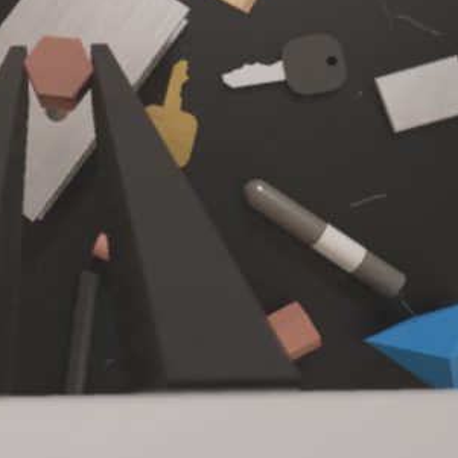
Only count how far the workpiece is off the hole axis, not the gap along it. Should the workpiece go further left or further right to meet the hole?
left

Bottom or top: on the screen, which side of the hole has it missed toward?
bottom

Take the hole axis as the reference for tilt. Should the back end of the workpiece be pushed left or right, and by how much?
Left, 6°

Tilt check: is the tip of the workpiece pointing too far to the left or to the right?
left

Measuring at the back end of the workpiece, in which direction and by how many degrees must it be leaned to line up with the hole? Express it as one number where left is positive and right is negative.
+6°
